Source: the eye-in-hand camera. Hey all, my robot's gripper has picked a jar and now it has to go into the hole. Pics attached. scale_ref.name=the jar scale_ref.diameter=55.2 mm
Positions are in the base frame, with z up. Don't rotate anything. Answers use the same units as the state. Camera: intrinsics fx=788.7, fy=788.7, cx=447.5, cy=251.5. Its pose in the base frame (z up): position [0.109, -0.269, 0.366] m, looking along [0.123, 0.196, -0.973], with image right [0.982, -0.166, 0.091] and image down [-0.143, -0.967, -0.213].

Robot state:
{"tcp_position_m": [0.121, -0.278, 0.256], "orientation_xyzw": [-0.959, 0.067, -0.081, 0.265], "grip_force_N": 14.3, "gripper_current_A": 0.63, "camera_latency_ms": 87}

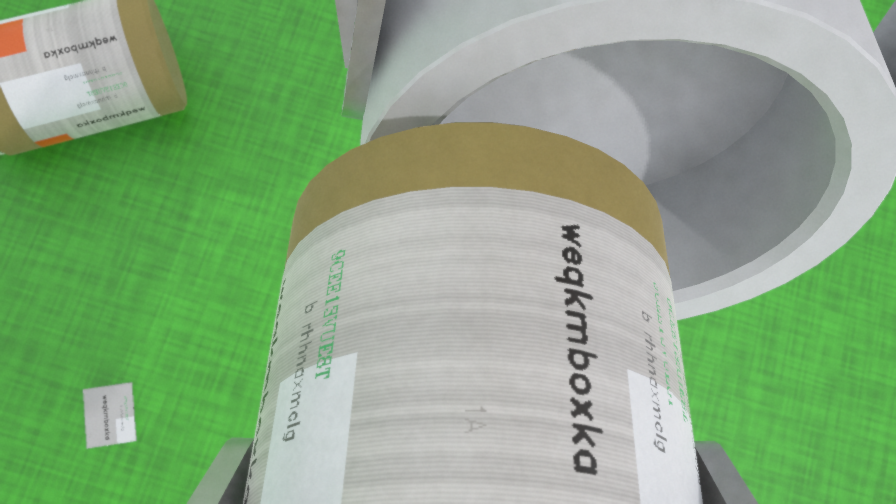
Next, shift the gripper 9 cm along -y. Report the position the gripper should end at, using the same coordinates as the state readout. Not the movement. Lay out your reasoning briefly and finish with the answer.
Now at [0.121, -0.278, 0.256]
Move by [0.000, -0.090, 0.000]
x: 0.121 + 0.000 = 0.121
y: -0.278 - 0.090 = -0.368
z: 0.256 + 0.000 = 0.256
Final answer: [0.121, -0.368, 0.256]

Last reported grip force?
14.3 N

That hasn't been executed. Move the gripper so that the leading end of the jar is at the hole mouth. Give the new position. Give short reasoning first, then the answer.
Now at [0.121, -0.278, 0.256]
Move by [0.022, 0.001, 0.002]
x: 0.121 + 0.022 = 0.143
y: -0.278 + 0.001 = -0.277
z: 0.256 + 0.002 = 0.258
Final answer: [0.143, -0.277, 0.258]
